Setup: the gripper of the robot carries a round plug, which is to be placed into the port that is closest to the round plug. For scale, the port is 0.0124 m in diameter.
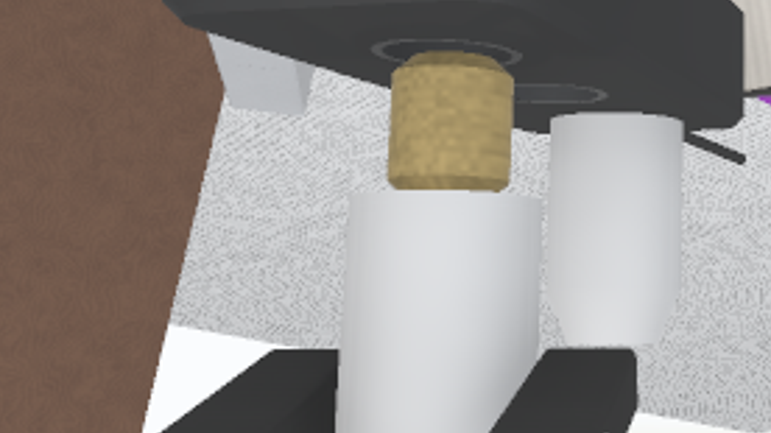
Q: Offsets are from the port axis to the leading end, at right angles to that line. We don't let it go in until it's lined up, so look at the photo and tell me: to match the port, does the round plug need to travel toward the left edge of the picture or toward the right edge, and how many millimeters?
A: Toward the left edge, 1 mm
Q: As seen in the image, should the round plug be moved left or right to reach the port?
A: Left
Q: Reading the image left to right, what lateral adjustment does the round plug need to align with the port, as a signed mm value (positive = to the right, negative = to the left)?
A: -1 mm
